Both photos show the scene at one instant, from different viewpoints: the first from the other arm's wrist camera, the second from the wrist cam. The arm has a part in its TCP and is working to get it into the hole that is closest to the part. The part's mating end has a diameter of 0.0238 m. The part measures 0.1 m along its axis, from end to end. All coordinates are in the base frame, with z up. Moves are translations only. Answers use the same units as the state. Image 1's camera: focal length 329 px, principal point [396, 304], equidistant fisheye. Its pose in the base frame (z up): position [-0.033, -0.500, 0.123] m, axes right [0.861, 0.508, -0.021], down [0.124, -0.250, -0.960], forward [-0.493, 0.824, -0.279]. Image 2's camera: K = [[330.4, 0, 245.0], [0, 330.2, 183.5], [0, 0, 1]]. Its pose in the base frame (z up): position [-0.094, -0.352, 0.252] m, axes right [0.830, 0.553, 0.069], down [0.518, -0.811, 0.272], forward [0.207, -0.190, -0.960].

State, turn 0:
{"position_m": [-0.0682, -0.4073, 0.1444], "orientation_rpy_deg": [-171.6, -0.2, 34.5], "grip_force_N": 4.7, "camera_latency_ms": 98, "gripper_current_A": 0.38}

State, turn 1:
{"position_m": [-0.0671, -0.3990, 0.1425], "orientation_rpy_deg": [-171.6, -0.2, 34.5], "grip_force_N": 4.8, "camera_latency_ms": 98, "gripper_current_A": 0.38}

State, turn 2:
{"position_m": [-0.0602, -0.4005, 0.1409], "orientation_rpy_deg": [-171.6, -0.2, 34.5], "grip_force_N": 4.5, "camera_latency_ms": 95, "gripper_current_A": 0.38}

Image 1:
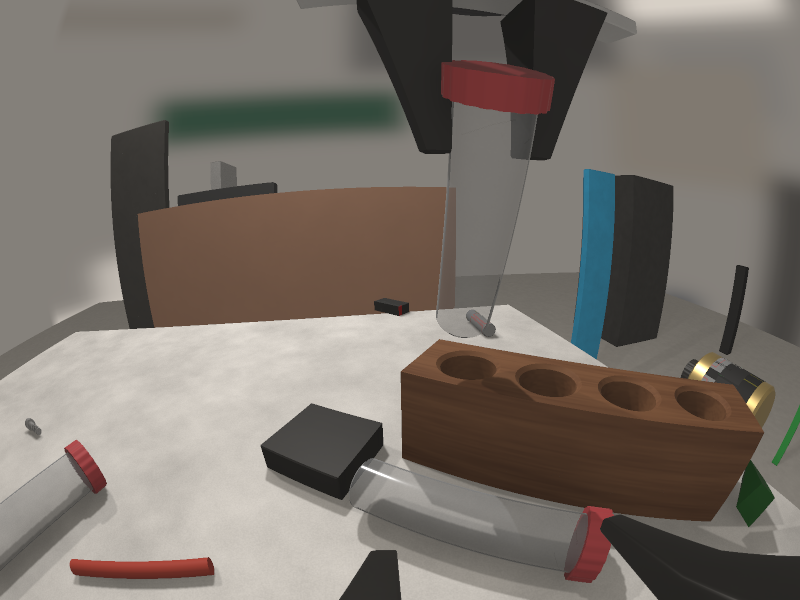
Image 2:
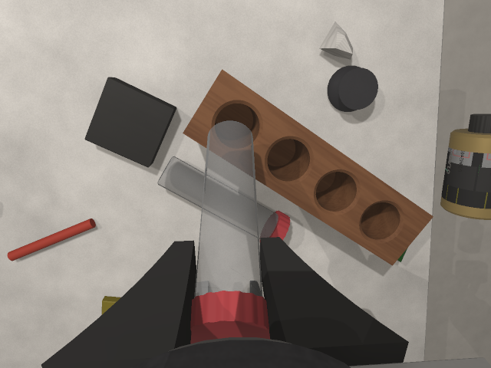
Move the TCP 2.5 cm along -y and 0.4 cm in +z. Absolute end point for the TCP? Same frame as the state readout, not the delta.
[-0.0602, -0.4255, 0.1449]
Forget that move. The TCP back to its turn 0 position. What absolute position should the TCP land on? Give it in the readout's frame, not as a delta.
[-0.0682, -0.4073, 0.1444]
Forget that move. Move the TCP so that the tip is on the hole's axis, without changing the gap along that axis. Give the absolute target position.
[-0.0579, -0.3951, 0.1409]
